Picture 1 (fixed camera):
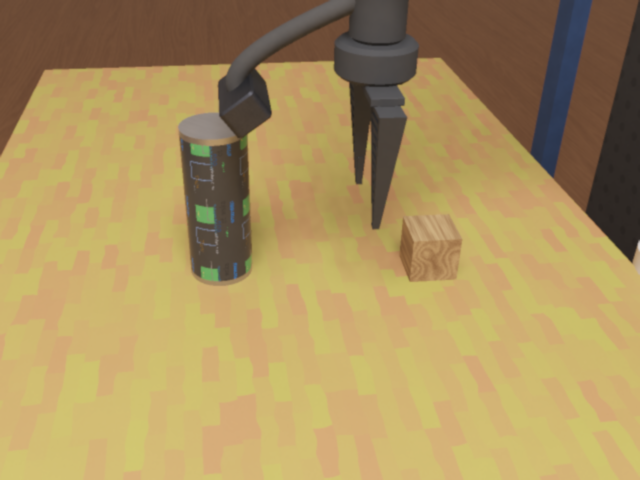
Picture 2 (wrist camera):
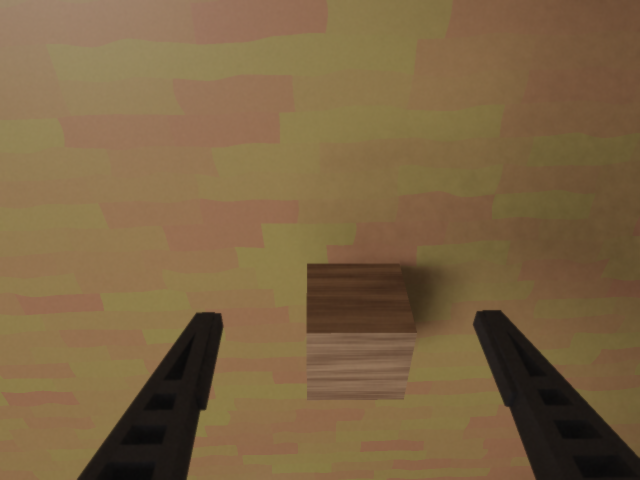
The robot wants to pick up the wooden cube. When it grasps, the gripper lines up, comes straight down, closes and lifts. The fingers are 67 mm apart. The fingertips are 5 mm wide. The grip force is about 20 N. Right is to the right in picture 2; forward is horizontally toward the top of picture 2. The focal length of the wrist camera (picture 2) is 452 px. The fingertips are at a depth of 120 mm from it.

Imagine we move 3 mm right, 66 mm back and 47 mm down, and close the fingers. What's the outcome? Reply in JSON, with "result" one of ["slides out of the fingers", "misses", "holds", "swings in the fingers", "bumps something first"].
{"result": "holds"}

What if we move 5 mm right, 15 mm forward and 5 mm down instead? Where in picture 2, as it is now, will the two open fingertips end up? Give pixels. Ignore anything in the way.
[238, 263] and [498, 262]

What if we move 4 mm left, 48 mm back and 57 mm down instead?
[248, 301] and [404, 300]
